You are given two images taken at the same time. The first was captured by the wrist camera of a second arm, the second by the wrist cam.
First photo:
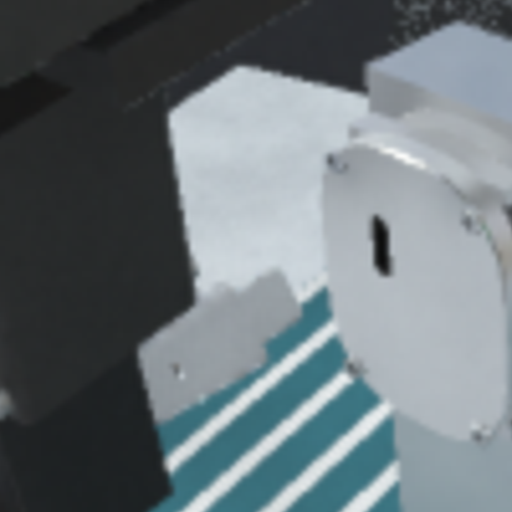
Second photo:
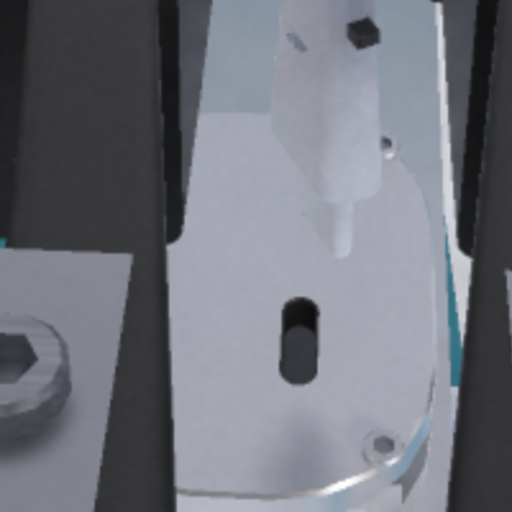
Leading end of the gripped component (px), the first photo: (288, 291)
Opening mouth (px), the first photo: (381, 247)
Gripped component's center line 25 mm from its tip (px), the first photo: (163, 377)
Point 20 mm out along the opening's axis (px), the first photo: (285, 304)
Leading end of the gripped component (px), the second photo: (322, 226)
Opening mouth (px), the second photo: (299, 340)
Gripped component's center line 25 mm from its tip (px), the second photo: (328, 24)
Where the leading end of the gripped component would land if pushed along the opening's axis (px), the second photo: (318, 343)
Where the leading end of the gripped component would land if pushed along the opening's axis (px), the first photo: (372, 241)

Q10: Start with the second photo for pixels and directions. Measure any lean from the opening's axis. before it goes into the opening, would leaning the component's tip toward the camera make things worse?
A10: yes

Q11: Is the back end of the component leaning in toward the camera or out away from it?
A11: away

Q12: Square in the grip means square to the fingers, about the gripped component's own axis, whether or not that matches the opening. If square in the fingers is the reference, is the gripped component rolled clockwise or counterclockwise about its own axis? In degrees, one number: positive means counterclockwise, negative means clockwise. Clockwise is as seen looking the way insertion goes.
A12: 29

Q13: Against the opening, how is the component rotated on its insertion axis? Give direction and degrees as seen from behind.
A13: Anticlockwise 29°

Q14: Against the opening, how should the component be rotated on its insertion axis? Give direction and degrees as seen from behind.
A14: Clockwise 29°
